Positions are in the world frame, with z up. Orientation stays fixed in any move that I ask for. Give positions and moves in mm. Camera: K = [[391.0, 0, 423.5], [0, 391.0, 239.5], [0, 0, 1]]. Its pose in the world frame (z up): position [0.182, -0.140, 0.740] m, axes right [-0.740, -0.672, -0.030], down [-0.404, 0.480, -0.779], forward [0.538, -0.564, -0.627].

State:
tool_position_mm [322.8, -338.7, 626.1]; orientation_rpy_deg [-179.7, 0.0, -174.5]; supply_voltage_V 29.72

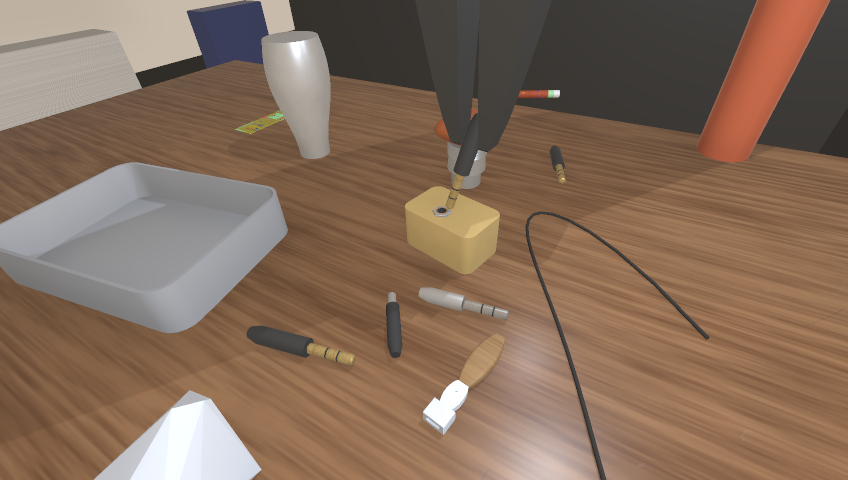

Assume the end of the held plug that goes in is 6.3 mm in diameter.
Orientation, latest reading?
[-179.7, 0.0, -174.5]
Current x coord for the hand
322.8 mm
